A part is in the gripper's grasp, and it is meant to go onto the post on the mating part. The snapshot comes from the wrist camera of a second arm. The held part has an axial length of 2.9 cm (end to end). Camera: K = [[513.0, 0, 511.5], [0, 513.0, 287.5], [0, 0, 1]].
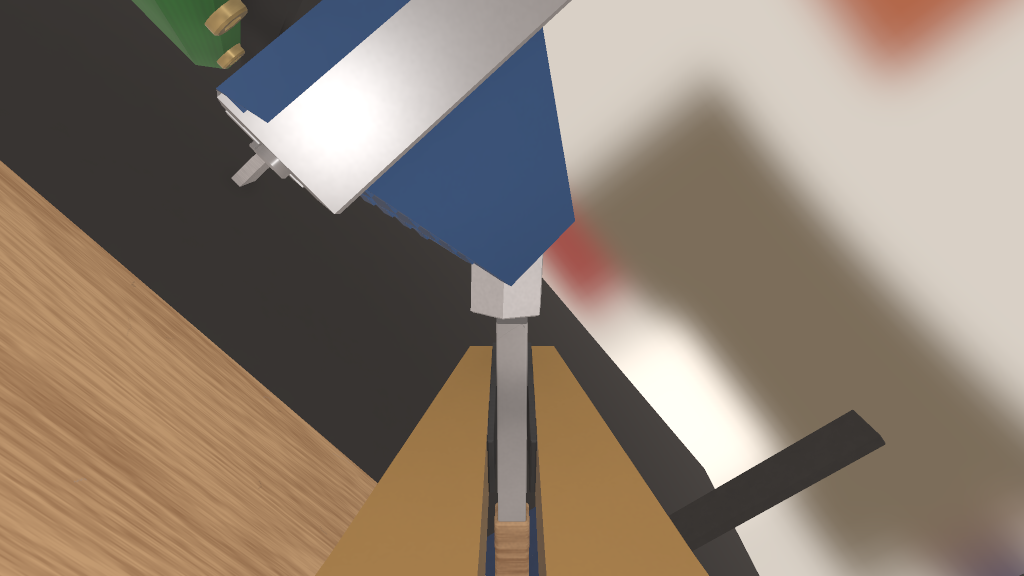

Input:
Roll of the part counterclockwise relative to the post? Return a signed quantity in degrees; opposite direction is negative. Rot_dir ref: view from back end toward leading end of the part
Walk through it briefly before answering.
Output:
Across its leading end, its midline runs from (472, 312) to (538, 306)
Matched to the post, that would run from (470, 307) to (542, 310)
So it's rolled about 25° counterclockwise
Answer: 25
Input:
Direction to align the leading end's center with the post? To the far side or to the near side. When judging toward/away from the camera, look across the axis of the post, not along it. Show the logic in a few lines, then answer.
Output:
Leading end at (506, 309), post at (512, 318)
Gap along the axis ≈ 2.5 mm
Pushed straight on, it lands at (506, 320)
Its miss has a component of 2.2 px to the near side
Scale that way ≈ 1.68 px/mm
Offset = 2.2 / 1.68 = 1.3 mm
Answer: far side
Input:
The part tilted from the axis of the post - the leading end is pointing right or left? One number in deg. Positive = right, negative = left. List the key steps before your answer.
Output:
Leading end at (506, 309)
10 mm back along its center line: (508, 260)
If it were straight, that would be at (506, 260)
The difference has a component of 1.9 px right
At about 5.09 px/mm, that's 1.9 / 5.09 = 0.4 mm
Its back end leans asin(0.4 / 10) = 2° that way, so its leading end points left
Answer: -2
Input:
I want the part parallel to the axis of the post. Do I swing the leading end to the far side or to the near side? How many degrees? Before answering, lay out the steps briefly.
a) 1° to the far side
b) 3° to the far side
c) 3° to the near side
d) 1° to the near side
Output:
If it were straight, the part would be seen about 71° from end-on
It's seen about 74° from end-on
Its back end leans 74 - 71 = 3° to the far side, so its leading end points to the near side
Answer: b
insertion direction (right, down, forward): [0.00, 0.96, 0.28]
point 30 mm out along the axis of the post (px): (512, 168)
